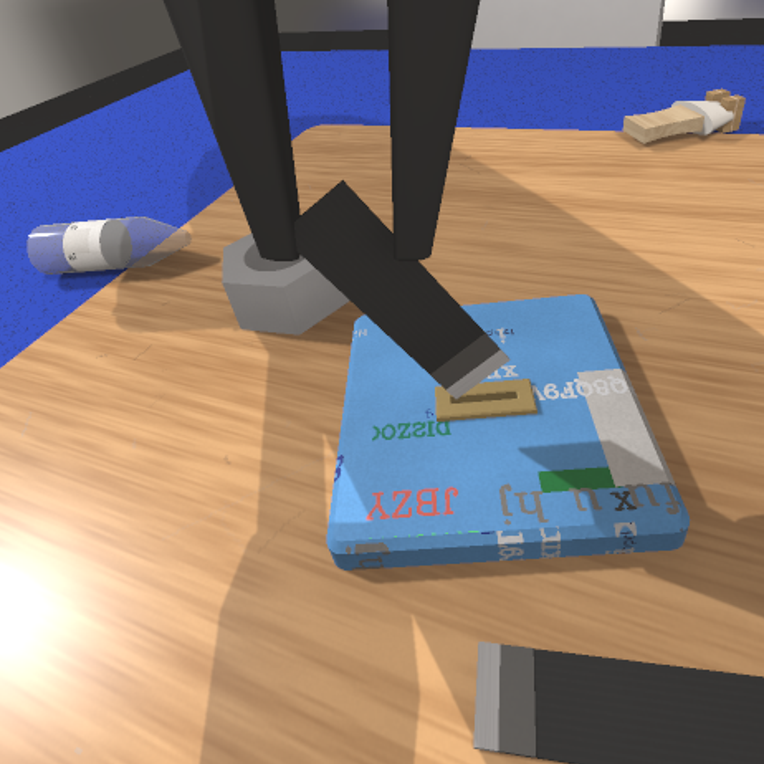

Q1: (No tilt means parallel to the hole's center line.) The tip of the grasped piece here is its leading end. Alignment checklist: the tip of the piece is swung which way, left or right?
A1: right
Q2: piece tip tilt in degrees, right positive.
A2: 30
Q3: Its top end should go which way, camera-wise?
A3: Away from the camera.
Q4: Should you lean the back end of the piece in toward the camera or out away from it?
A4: away
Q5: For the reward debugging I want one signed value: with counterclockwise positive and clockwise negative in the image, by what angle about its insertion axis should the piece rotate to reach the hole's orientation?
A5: -13°
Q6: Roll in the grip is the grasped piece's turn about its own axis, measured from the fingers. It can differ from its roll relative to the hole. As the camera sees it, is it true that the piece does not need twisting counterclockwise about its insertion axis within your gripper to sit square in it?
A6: Yes
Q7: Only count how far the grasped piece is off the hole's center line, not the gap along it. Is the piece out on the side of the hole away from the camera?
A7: No
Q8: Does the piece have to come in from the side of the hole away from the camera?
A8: No
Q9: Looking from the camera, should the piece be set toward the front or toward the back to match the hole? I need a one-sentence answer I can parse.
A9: It should be set toward the back.
